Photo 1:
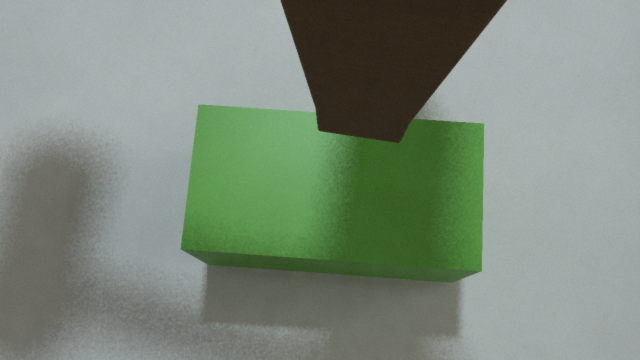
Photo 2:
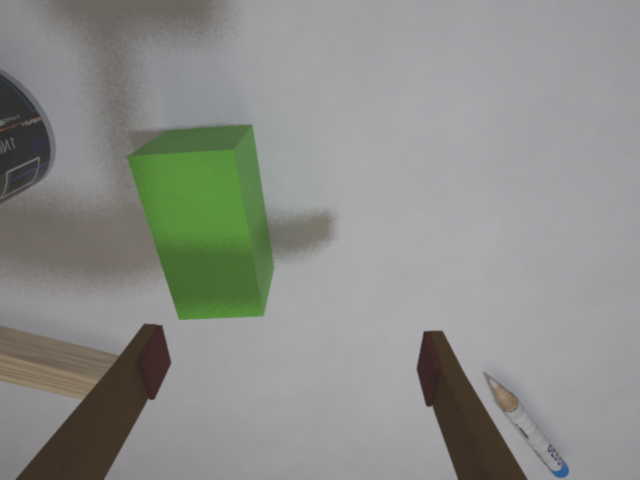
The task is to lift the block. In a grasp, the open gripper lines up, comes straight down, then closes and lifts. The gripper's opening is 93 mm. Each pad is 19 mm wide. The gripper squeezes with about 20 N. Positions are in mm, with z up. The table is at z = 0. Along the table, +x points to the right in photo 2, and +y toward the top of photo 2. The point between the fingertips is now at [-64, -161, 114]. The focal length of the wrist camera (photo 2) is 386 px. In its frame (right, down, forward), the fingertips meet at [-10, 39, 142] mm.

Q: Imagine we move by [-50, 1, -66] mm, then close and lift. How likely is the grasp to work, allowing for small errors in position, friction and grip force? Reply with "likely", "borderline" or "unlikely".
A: borderline

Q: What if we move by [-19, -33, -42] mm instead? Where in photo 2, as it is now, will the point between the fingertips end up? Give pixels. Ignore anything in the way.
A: [263, 333]

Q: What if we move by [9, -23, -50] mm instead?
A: [320, 308]

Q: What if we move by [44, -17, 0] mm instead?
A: [408, 381]

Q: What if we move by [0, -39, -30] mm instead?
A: [300, 360]

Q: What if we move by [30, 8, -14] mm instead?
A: [372, 306]

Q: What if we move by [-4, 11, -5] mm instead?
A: [283, 314]

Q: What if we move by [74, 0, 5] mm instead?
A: [501, 360]

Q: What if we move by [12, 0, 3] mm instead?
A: [324, 353]
